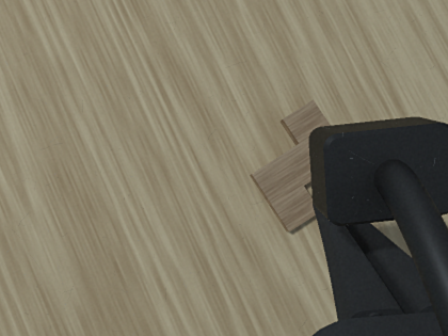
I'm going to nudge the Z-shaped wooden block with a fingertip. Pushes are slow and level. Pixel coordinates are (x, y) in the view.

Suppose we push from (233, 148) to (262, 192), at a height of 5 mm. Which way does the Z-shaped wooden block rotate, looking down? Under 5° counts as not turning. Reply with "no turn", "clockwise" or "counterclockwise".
counterclockwise
